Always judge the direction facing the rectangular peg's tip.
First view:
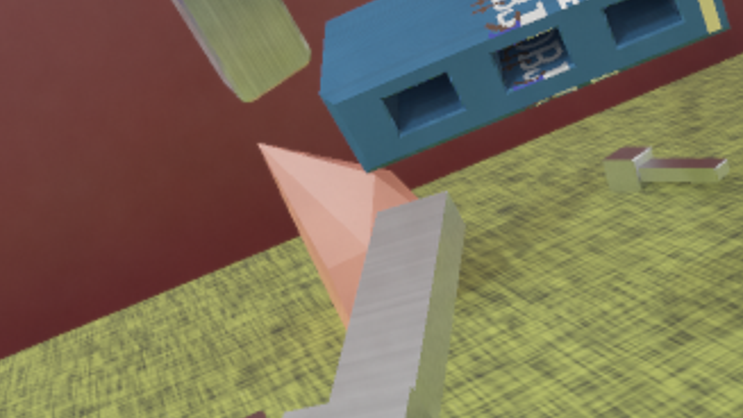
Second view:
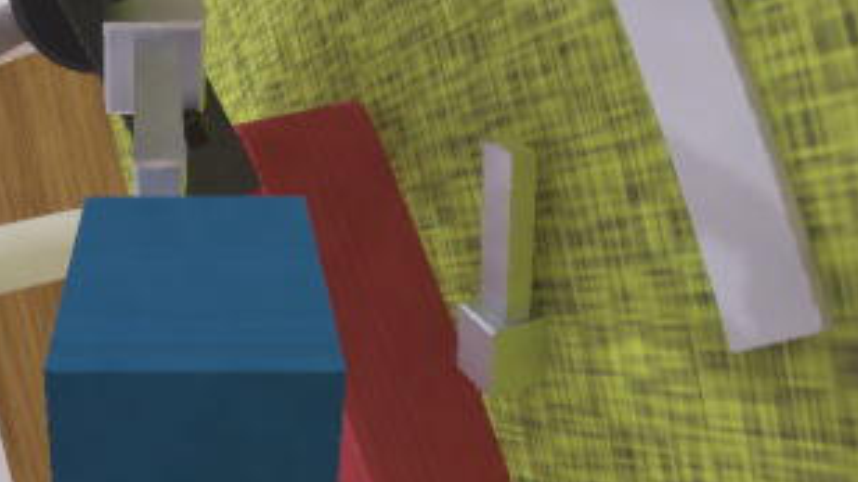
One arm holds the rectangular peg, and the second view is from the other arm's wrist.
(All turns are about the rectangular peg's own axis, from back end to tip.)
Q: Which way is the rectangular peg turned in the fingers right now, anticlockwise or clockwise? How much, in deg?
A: Clockwise, 27°
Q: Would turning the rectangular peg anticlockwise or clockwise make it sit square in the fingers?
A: Anticlockwise
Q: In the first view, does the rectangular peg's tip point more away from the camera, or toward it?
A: Away
